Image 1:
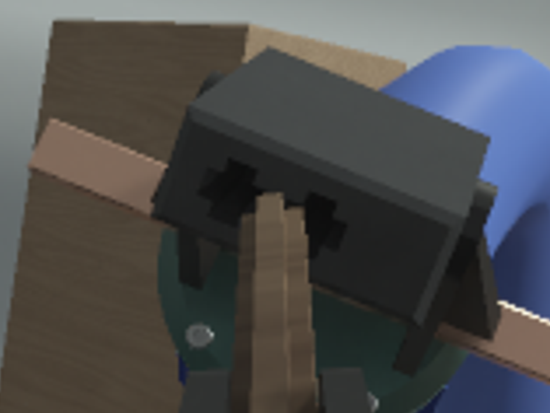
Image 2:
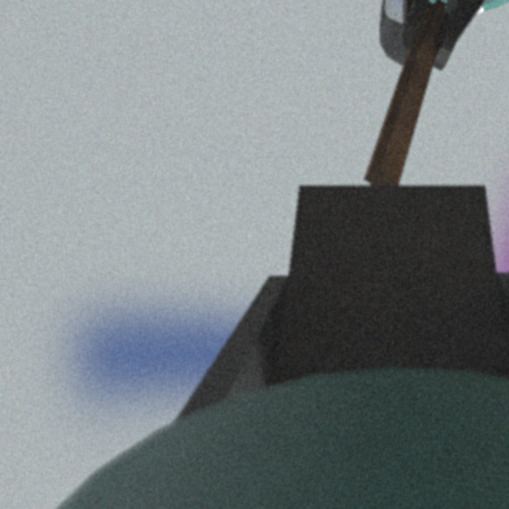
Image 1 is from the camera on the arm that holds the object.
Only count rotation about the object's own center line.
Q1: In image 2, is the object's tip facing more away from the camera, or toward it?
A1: Toward
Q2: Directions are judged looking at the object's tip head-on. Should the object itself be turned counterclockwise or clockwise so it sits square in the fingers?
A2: Counterclockwise
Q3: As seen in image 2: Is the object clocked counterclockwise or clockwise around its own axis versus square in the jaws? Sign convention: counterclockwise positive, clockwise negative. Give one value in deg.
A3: -7
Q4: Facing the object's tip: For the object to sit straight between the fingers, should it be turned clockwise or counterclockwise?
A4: Counterclockwise
